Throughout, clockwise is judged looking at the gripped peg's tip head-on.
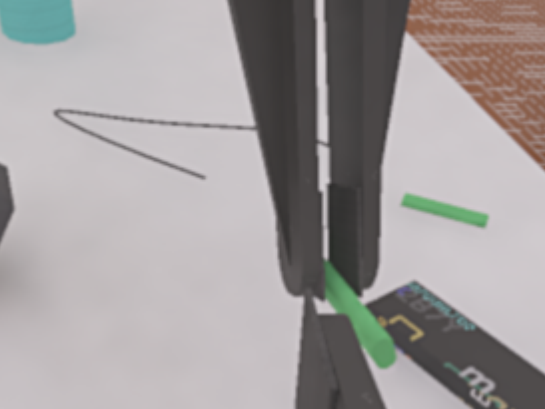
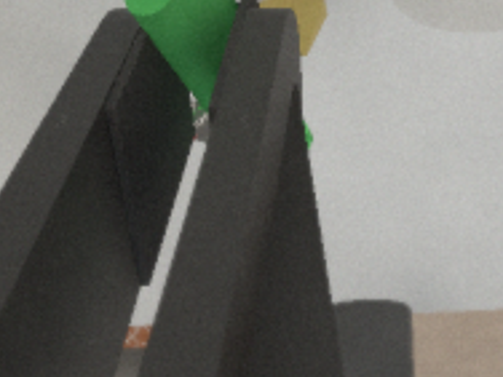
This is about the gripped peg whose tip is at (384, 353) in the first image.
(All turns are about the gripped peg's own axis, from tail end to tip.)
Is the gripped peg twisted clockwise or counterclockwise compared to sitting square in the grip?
Counterclockwise
